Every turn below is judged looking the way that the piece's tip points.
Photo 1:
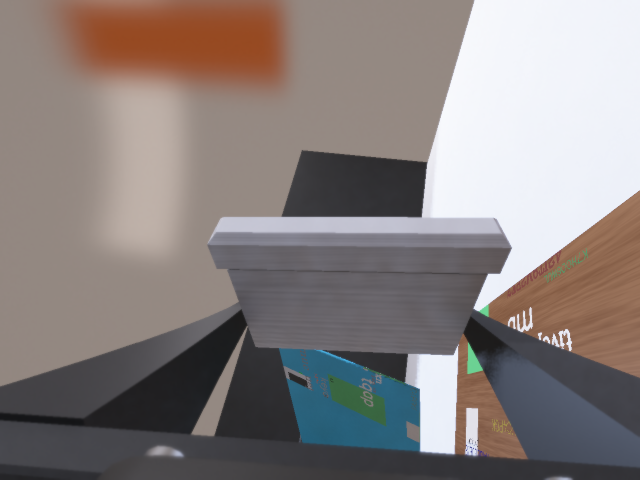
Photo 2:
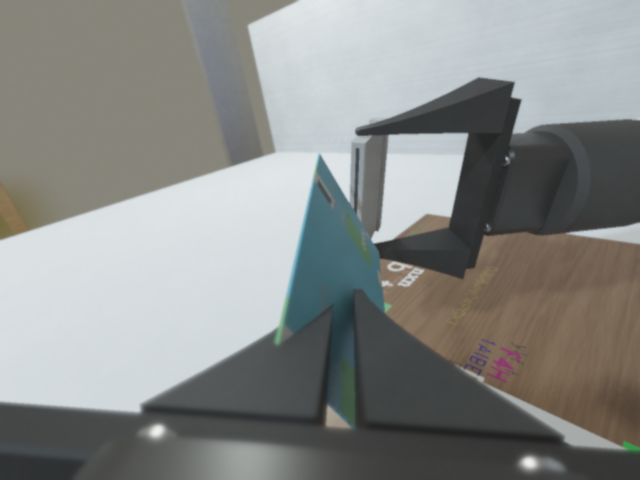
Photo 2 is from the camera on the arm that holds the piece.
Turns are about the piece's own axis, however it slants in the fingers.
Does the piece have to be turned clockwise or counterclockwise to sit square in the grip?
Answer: Clockwise
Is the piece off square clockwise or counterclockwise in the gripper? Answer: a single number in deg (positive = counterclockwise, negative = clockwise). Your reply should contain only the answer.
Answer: 29
